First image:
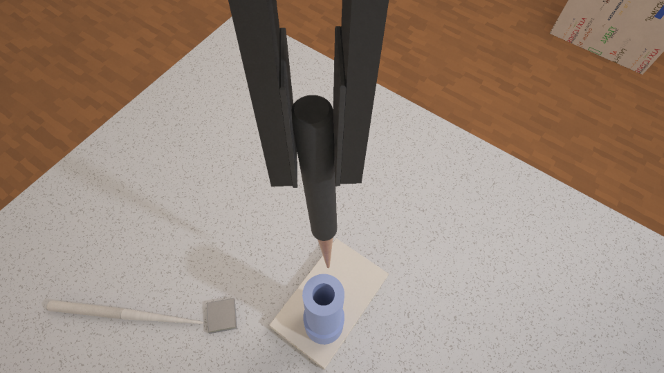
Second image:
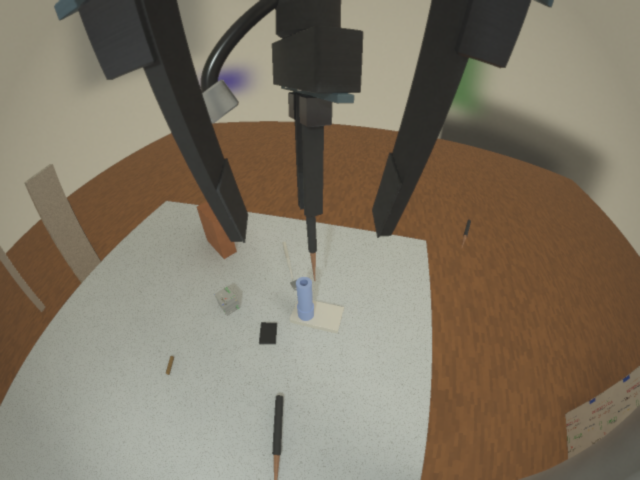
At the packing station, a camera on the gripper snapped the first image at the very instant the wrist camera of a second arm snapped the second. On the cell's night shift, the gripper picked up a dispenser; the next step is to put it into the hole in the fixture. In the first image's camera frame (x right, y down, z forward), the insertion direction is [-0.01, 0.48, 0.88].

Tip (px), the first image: (328, 266)
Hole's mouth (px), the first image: (323, 294)
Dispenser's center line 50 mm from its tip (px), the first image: (324, 231)
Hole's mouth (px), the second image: (303, 282)
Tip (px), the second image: (314, 281)
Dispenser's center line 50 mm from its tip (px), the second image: (312, 252)
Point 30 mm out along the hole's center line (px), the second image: (302, 266)
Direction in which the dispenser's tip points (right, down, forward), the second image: [0.03, 0.79, 0.62]
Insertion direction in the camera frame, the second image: [-0.01, 0.77, 0.64]
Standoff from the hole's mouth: 0.2 mm
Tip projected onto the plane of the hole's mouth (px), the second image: (314, 281)
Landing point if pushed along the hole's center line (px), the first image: (328, 266)
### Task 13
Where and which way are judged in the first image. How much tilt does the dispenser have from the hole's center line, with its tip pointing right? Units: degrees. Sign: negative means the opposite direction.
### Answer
2
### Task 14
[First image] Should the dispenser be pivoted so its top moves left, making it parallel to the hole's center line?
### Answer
No
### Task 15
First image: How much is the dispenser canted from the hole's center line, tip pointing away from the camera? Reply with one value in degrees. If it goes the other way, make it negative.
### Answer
1
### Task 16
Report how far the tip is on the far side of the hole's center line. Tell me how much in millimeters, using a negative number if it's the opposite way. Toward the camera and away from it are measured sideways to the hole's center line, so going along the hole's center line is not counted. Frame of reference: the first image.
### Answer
14.2
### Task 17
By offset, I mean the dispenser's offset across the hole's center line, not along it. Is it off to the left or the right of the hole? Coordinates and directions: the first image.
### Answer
right
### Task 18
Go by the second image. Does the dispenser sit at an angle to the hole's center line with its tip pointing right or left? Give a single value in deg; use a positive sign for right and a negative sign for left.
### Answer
2
